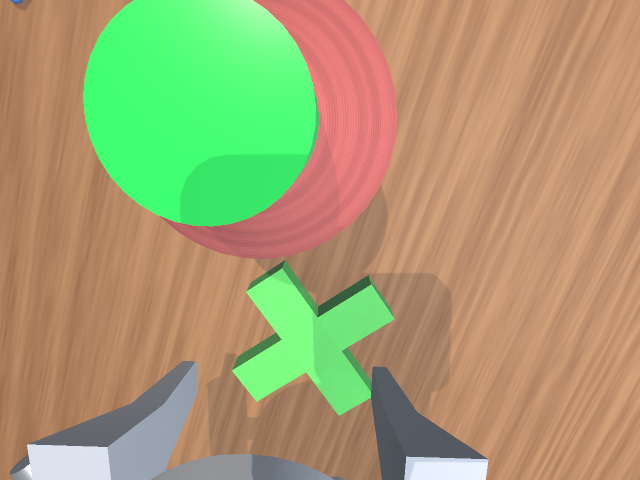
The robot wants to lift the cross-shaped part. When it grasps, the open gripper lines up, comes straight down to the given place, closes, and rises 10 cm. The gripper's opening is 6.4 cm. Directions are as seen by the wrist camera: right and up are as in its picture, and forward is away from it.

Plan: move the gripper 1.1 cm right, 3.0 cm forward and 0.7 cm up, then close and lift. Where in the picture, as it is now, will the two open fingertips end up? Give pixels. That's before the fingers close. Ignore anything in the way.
[241, 337] and [387, 342]

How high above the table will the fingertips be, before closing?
1.8 cm

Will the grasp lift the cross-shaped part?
No.
